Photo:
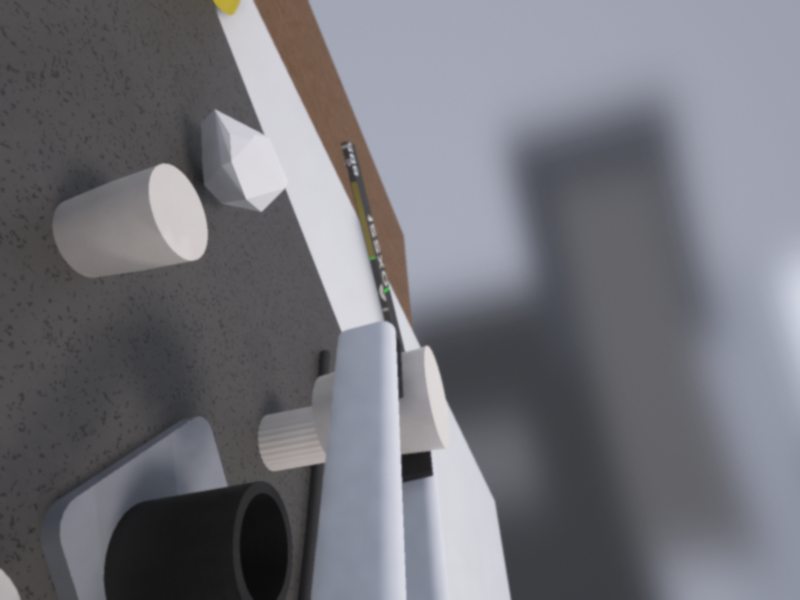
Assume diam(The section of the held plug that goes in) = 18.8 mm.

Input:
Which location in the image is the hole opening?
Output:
(265,547)

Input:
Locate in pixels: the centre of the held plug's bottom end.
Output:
(328,417)

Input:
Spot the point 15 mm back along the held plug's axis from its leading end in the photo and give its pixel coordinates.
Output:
(399,403)

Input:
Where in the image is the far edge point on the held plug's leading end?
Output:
(341,418)

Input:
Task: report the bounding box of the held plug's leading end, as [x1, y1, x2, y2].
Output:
[312, 376, 342, 459]

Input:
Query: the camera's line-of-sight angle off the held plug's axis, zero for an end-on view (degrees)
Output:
70

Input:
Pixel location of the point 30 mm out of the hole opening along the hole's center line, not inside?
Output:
(420,524)

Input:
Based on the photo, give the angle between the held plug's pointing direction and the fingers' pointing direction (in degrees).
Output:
86

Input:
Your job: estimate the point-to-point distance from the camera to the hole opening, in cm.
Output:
12.0 cm

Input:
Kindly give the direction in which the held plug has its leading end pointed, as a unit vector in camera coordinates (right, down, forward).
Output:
[-0.96, 0.22, 0.18]

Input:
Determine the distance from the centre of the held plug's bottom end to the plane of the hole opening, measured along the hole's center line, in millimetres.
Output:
14

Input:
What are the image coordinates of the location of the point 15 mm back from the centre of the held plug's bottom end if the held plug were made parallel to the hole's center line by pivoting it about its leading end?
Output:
(399,403)

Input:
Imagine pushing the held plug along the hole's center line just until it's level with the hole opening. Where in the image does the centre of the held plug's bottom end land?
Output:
(265,429)

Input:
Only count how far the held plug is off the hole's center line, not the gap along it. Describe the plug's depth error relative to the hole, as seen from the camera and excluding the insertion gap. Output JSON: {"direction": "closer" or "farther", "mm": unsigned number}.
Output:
{"direction": "farther", "mm": 5}

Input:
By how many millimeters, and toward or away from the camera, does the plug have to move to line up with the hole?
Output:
5 mm toward the camera.
